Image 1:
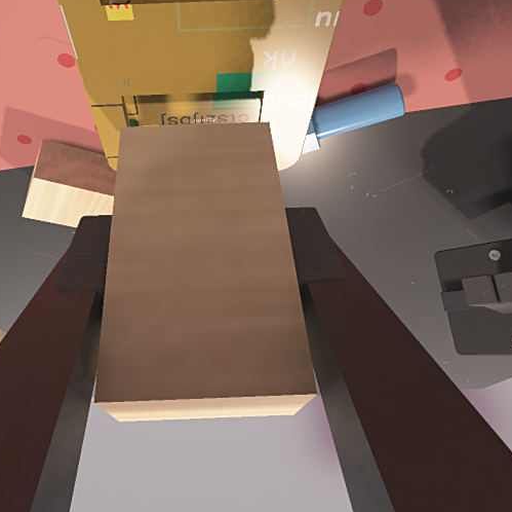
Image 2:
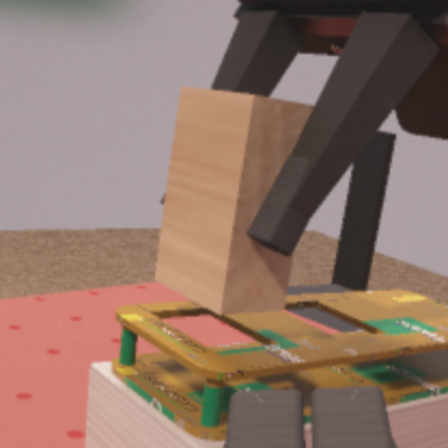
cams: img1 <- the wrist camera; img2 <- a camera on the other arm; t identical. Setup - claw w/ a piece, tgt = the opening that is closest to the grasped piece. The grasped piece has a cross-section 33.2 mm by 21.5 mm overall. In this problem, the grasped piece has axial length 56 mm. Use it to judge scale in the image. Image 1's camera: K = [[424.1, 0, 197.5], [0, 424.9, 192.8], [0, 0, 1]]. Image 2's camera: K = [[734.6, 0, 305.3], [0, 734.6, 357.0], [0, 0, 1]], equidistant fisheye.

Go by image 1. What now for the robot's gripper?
It's lined up and straight, so guide it straight in.
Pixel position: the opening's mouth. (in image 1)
(194, 126)
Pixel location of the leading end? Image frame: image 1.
(196, 155)
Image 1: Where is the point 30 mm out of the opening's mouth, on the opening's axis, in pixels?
(197, 227)
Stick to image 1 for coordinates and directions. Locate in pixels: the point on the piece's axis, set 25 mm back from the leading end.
(199, 247)
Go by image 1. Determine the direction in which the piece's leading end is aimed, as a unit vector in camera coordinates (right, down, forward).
[-0.03, -0.82, 0.57]
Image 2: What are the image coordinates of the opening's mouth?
(212, 327)
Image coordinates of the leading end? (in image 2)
(217, 294)
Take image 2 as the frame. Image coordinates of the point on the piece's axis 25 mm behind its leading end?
(230, 206)
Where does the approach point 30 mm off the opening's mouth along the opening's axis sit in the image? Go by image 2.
(227, 223)
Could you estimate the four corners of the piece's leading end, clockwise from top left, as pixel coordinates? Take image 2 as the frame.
(154, 280), (215, 277), (284, 310), (220, 315)
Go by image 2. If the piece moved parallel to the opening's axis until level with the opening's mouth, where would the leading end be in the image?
(212, 327)
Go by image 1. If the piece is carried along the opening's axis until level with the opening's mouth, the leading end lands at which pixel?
(195, 126)
